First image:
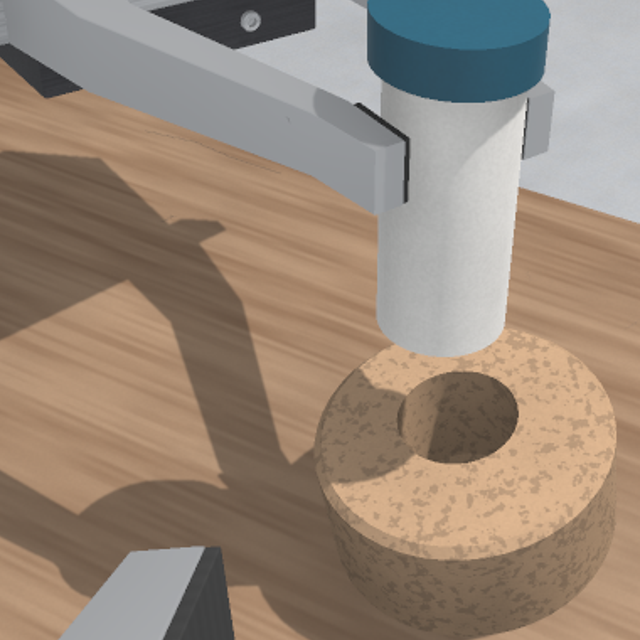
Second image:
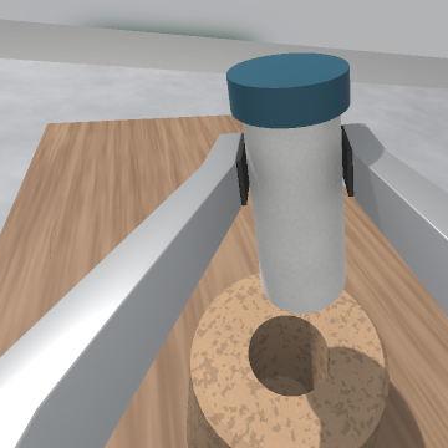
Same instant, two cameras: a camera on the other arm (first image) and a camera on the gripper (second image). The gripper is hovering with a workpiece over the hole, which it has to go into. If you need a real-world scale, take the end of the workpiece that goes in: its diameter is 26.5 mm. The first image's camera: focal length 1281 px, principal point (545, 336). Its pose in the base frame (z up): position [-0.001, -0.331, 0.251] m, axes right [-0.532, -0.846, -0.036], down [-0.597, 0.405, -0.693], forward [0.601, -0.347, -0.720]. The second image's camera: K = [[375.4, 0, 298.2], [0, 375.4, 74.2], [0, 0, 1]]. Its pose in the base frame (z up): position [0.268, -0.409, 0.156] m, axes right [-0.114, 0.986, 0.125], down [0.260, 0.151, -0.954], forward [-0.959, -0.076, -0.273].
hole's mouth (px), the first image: (457, 415)
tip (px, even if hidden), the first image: (440, 319)
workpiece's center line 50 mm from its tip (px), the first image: (453, 104)
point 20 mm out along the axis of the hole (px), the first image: (449, 355)
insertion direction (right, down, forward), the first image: [0.04, 0.69, 0.72]
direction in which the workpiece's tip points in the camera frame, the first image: [-0.10, 0.78, 0.62]
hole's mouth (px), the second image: (289, 351)
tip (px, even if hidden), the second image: (303, 278)
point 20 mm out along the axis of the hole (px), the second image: (296, 305)
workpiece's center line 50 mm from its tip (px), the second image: (292, 133)
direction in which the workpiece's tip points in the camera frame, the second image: [0.06, 0.95, 0.29]
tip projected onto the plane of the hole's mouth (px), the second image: (291, 352)
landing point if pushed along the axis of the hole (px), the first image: (454, 417)
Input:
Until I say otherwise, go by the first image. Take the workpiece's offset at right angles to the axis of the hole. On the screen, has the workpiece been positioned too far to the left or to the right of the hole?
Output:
It has been positioned too far to the left.
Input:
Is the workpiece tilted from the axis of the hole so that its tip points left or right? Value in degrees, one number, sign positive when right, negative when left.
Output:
-9
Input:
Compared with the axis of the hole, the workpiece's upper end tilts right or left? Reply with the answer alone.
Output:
right
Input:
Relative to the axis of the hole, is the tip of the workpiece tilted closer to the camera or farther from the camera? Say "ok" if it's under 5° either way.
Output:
closer
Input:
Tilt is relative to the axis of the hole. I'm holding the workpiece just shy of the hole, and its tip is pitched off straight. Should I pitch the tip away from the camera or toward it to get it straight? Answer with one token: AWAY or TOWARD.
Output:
AWAY
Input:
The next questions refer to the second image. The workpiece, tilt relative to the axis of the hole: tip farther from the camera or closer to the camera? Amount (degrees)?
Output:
farther, 3°
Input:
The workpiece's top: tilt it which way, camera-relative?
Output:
Away from the camera.
